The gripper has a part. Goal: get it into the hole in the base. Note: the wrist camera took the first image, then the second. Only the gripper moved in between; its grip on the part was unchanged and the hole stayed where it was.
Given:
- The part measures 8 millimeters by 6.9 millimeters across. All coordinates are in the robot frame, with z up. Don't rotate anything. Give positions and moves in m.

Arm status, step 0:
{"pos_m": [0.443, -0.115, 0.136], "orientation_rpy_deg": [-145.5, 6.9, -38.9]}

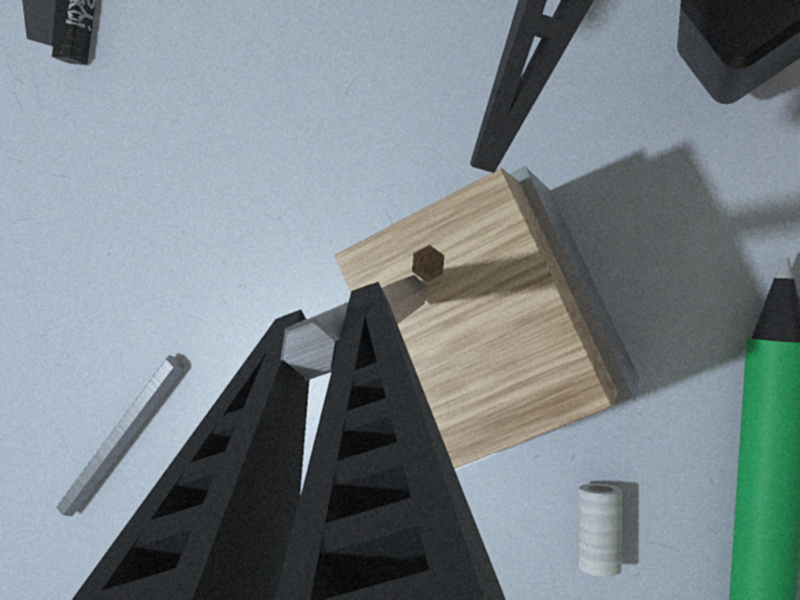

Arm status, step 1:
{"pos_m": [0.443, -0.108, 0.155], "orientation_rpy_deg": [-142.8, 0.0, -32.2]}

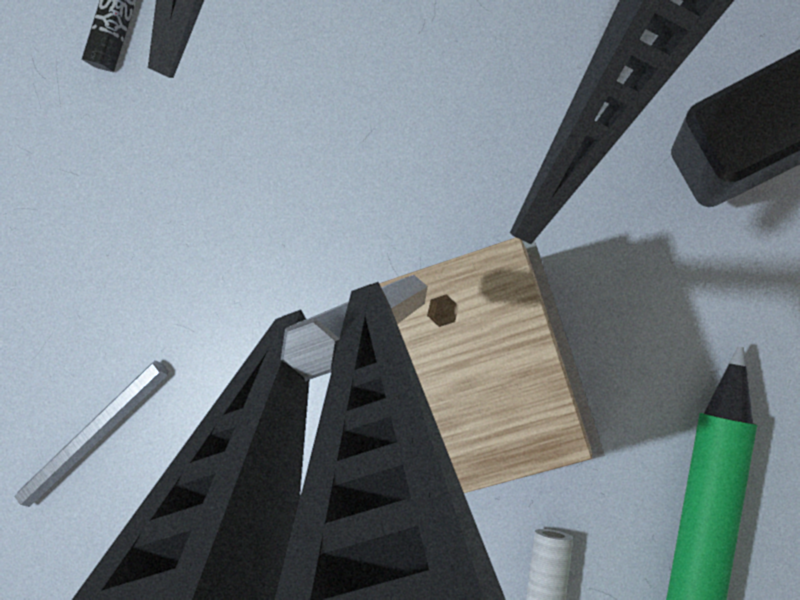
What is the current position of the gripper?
[0.443, -0.108, 0.155]

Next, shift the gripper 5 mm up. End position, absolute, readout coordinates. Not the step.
[0.443, -0.108, 0.160]
